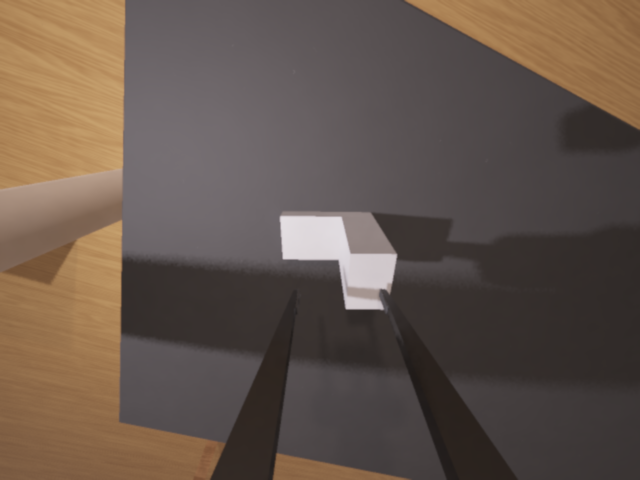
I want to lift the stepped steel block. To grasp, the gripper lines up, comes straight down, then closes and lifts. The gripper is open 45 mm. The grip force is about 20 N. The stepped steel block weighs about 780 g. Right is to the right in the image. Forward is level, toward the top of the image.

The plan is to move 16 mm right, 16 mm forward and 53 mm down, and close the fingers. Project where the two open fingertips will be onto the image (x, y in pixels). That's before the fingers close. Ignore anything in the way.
[327, 229] and [387, 229]

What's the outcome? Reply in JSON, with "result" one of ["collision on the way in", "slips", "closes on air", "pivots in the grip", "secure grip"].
{"result": "secure grip"}
